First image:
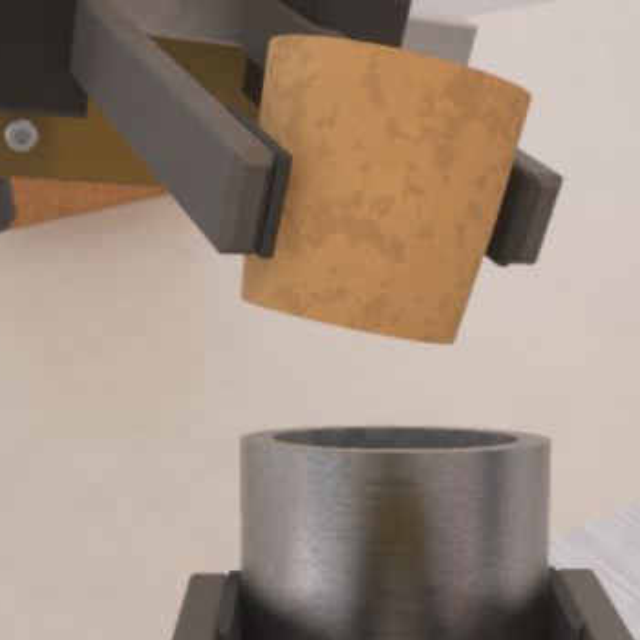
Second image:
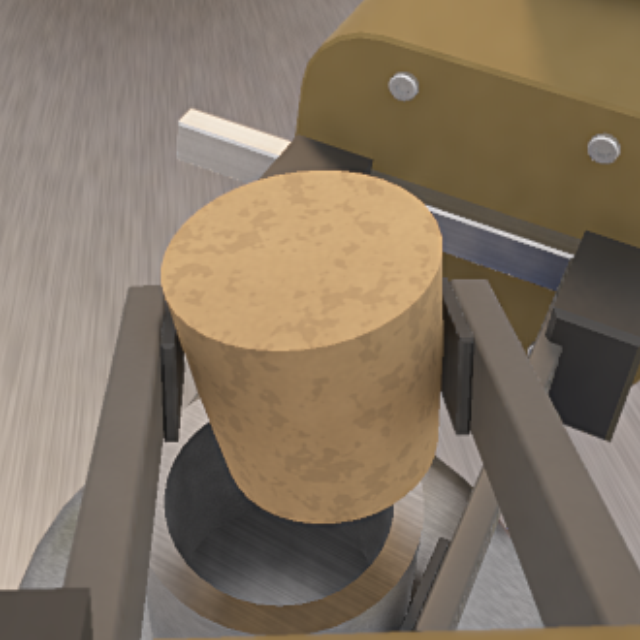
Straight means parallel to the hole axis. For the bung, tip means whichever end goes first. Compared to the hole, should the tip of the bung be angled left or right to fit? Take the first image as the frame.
Right.

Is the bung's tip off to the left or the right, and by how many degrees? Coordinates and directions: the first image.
The left, 11.9°

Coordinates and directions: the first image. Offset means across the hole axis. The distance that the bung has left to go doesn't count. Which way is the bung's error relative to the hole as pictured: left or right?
Left

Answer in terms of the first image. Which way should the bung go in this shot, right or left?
It should go right.

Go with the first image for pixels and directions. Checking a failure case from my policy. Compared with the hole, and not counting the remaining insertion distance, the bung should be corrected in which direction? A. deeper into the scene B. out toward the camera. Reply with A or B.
A

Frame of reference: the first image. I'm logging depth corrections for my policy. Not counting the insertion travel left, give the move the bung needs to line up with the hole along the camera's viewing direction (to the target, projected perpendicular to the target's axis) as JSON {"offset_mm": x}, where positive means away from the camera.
{"offset_mm": 2.1}

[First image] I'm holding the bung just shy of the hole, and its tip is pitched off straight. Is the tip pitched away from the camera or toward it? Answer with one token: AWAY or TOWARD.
AWAY

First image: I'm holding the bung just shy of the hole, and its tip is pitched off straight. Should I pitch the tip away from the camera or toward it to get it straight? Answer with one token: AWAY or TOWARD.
TOWARD

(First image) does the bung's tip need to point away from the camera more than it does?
no
